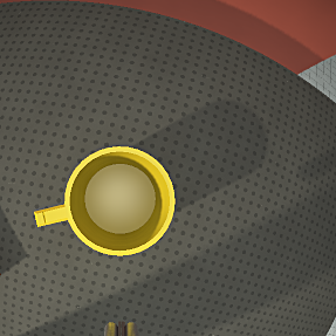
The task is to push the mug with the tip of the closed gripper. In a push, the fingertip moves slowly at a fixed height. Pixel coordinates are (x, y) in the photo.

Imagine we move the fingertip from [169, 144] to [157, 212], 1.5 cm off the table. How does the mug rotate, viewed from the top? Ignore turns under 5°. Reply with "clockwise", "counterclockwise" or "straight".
clockwise
